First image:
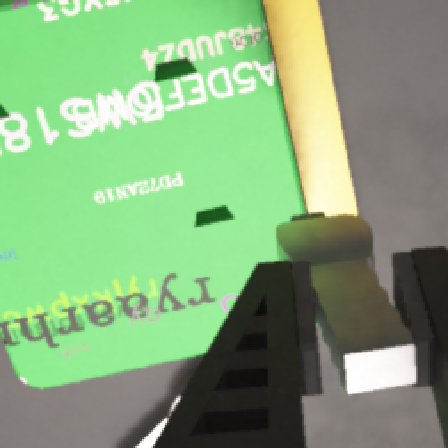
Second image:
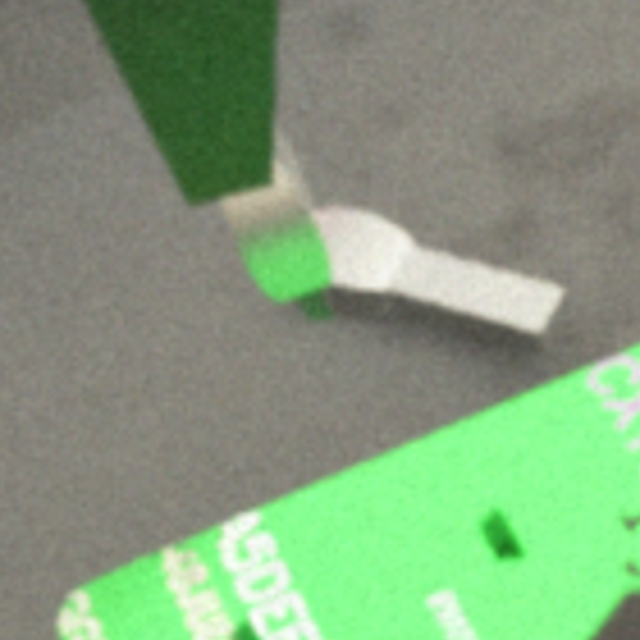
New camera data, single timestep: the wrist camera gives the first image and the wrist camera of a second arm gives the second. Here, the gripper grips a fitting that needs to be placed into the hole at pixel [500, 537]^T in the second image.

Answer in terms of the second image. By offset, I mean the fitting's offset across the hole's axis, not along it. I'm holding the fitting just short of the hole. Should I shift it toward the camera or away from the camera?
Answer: I should shift it toward the camera.
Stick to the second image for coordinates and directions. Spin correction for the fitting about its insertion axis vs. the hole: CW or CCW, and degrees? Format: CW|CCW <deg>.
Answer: CCW 7
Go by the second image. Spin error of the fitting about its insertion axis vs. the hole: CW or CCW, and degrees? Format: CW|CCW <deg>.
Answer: CW 7
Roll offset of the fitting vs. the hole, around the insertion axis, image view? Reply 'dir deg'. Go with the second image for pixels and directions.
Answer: cw 7
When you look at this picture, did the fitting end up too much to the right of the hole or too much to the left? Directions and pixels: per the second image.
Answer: left
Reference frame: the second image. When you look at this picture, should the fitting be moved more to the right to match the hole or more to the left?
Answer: right
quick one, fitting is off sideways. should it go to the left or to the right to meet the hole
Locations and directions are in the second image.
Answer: to the right
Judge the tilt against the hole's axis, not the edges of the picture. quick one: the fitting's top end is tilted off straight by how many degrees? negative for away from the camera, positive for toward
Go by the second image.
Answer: -4°
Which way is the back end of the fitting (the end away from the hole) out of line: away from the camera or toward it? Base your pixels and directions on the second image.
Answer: Away from the camera
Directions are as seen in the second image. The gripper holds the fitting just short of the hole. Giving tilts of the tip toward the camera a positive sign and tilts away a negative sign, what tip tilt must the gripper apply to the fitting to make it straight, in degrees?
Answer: -4°
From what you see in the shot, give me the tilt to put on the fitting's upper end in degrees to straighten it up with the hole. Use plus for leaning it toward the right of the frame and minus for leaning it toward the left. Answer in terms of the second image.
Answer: 5°
